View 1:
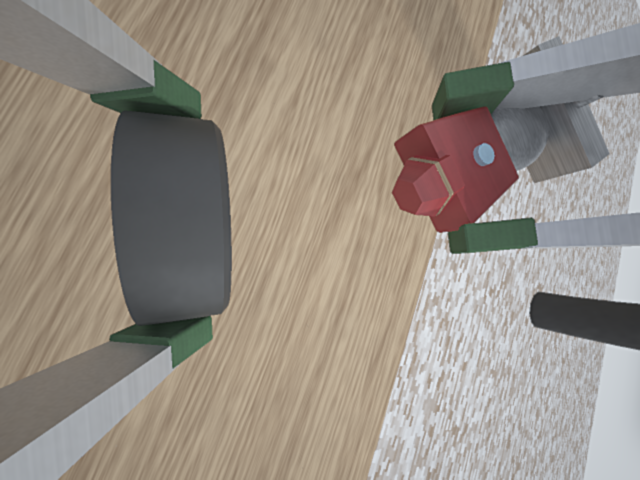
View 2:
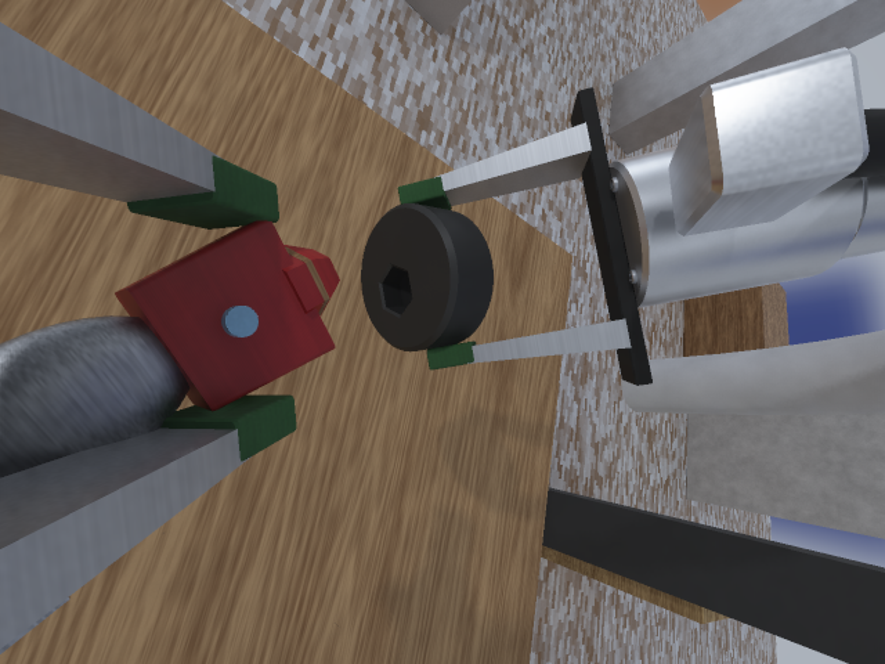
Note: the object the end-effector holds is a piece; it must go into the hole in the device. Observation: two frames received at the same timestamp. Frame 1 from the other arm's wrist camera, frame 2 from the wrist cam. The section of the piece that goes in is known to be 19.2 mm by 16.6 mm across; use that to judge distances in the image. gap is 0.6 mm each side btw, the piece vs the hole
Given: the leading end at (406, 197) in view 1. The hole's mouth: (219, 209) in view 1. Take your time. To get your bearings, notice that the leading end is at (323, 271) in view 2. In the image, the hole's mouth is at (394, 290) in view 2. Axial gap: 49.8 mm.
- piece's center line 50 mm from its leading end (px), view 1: (505, 138)
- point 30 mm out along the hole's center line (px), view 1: (303, 208)
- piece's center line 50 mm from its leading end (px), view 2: (102, 386)
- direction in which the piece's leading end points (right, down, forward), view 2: [0.57, -0.50, 0.65]
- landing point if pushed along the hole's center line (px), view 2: (454, 273)
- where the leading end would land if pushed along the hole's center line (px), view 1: (230, 194)
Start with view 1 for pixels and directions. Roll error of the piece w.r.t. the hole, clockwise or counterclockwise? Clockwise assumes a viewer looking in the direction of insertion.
clockwise
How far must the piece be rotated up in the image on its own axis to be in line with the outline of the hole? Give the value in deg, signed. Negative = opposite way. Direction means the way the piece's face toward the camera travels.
-10
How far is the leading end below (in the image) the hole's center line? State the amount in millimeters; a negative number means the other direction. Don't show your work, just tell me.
-3.9
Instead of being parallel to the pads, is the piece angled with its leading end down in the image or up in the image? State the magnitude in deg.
down, 25°
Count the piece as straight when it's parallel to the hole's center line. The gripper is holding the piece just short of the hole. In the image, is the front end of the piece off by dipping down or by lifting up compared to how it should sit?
down
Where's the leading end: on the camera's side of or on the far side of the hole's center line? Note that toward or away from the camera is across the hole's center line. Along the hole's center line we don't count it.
camera's side
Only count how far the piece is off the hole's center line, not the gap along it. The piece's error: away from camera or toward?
Toward the camera.
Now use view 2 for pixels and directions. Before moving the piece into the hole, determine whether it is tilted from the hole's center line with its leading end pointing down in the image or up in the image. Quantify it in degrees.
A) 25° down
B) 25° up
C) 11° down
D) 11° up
B
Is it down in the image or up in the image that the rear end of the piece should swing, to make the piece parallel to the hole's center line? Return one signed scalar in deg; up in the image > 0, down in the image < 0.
25
